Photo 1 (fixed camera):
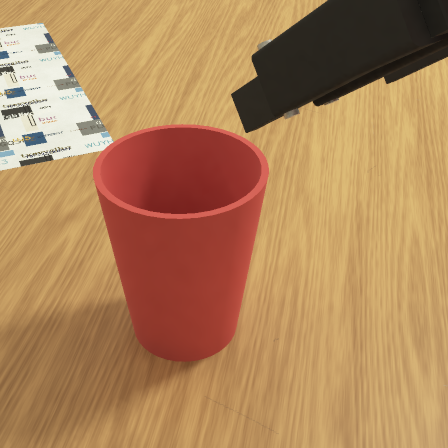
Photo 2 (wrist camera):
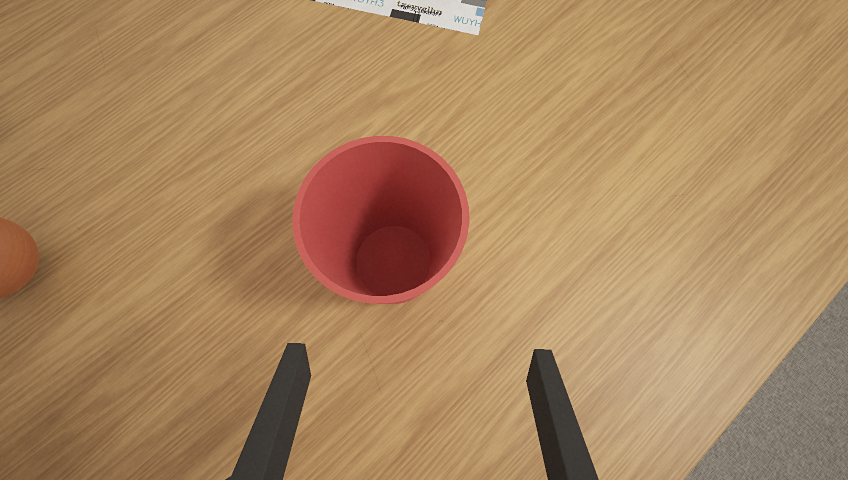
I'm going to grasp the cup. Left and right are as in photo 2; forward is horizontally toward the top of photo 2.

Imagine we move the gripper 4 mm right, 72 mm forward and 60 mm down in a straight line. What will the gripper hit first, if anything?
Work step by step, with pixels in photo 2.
Path of the gripper's tip: (419, 363) to (428, 205)
Height above the table: 170 mm to 110 mm
Nothing is in the way.
Answer: Nothing
